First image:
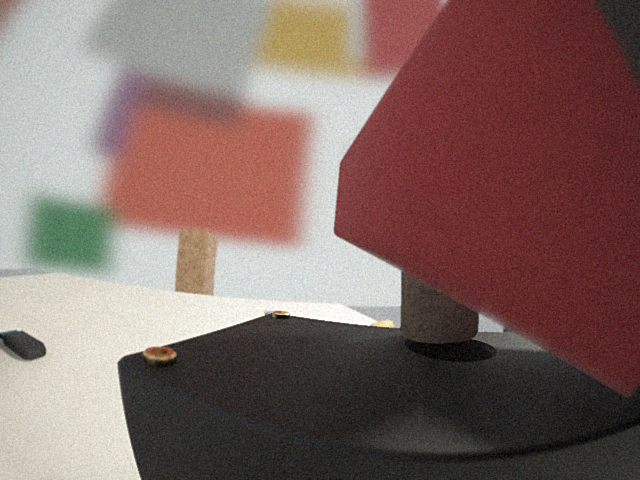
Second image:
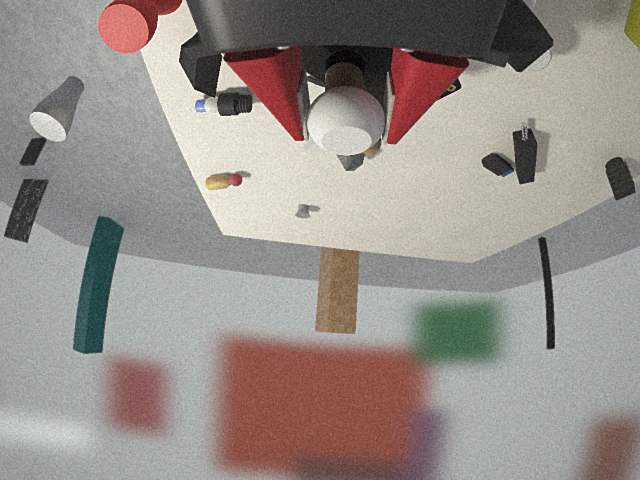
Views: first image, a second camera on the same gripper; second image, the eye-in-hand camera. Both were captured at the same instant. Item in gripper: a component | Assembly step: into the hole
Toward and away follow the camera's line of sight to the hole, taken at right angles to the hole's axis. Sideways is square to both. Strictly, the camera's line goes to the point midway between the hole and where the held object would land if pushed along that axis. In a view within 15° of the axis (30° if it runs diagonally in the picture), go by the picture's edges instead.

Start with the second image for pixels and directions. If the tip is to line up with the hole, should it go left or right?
right
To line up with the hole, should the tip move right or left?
right
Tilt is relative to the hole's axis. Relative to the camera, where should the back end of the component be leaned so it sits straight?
Toward the camera
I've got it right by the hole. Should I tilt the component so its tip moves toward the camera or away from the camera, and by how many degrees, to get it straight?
Tip away from the camera, 4°
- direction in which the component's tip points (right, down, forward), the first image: [-0.01, 0.99, -0.12]
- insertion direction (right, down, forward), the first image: [-0.08, 0.99, -0.08]
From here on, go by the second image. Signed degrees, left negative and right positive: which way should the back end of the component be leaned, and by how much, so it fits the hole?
-3°
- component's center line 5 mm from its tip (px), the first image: x=439, y=313
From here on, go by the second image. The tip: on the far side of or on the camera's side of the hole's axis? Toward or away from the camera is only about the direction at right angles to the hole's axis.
far side
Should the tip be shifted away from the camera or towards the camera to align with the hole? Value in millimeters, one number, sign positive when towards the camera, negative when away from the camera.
+4.8
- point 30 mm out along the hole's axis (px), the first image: x=461, y=211
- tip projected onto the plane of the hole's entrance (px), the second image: x=343, y=73
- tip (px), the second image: x=343, y=75
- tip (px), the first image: x=439, y=334
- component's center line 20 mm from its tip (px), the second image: x=345, y=102
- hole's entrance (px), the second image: x=346, y=66
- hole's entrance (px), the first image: x=450, y=346
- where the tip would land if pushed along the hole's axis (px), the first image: x=438, y=341
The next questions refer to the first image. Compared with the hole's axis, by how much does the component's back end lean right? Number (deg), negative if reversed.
-5
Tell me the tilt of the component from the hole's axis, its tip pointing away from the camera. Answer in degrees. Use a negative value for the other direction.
0
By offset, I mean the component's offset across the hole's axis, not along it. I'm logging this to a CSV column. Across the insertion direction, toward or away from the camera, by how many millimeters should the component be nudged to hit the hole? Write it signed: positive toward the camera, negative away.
3.7
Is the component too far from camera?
Yes
